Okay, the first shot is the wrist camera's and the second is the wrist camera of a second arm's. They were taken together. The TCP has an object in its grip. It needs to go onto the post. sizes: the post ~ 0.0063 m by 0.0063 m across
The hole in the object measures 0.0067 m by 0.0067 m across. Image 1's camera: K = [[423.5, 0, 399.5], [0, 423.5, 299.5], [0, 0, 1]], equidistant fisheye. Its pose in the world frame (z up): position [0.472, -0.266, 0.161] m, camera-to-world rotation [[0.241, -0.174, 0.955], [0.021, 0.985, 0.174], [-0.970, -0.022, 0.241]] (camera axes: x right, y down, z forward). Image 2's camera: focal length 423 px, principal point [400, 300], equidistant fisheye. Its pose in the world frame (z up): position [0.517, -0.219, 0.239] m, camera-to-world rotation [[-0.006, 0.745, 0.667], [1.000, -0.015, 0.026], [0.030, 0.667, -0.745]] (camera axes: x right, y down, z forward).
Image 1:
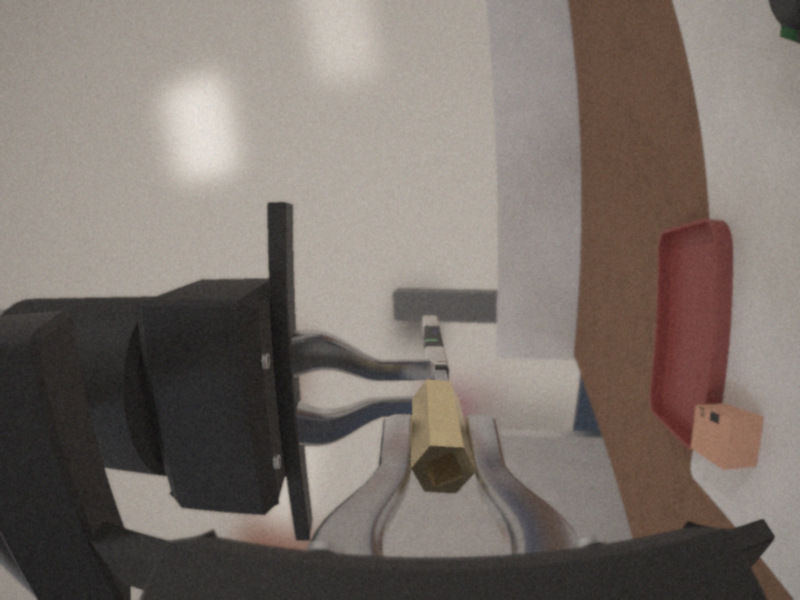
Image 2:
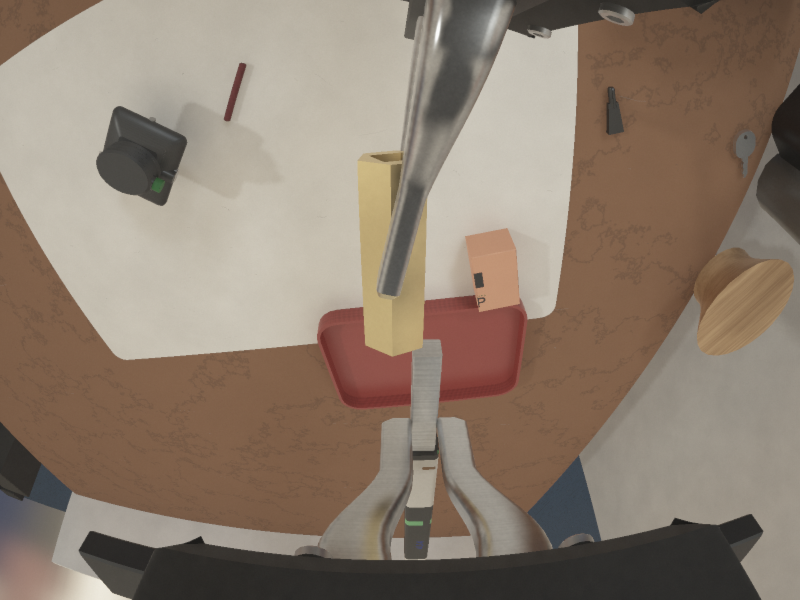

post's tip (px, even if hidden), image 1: [442, 414]
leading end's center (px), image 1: [436, 398]
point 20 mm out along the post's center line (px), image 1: [446, 447]
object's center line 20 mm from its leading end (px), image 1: [439, 431]
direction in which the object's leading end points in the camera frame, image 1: [0.04, -0.17, 0.98]
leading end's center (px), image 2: [395, 338]
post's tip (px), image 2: [427, 347]
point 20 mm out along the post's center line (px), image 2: [430, 265]
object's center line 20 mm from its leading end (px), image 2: [394, 249]
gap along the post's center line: 4.3 mm
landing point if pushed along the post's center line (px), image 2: [395, 354]
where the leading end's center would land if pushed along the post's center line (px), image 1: [435, 393]
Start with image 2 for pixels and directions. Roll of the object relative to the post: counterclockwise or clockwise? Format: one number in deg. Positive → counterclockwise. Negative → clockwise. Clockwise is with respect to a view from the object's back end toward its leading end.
25.8
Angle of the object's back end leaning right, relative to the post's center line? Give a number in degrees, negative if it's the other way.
0.0
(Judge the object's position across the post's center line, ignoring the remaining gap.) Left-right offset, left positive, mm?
6.8 mm
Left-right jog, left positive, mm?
-6.8 mm
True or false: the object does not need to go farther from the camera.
False
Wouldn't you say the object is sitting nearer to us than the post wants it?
Yes
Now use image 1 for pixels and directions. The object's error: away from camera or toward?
Toward the camera.
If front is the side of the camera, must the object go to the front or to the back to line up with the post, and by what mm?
To the back, 7.2 mm.
